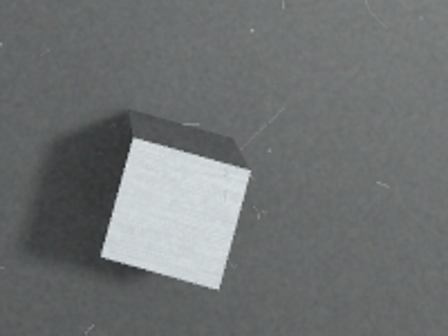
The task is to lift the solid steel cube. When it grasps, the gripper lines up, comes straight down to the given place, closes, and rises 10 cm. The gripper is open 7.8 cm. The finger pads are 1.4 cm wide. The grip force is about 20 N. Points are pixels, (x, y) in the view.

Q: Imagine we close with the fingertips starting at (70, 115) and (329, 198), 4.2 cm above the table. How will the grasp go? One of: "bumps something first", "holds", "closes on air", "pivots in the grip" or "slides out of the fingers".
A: closes on air
